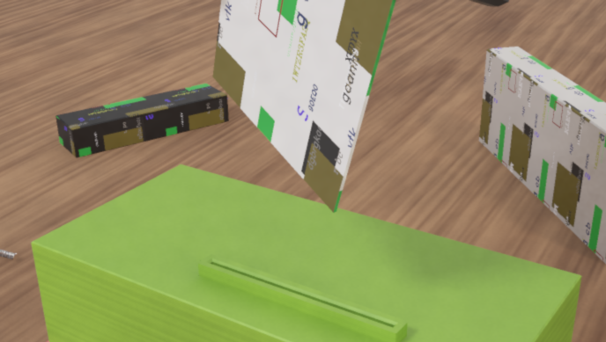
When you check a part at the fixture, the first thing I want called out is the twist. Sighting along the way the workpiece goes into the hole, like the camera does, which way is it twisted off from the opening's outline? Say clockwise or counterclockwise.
clockwise
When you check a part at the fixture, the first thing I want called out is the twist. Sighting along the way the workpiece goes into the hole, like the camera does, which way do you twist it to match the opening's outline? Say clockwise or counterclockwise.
counterclockwise
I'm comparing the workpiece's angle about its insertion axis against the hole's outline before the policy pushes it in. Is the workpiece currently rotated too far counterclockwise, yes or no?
No.
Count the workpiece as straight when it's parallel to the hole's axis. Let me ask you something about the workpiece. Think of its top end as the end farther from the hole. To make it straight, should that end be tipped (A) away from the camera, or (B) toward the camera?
A
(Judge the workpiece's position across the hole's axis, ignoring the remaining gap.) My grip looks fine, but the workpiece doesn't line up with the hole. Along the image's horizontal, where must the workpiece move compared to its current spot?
To the right of it.
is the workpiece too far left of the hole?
yes
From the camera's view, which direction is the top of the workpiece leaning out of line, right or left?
Right
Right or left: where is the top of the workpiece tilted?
right
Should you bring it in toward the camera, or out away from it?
In toward the camera
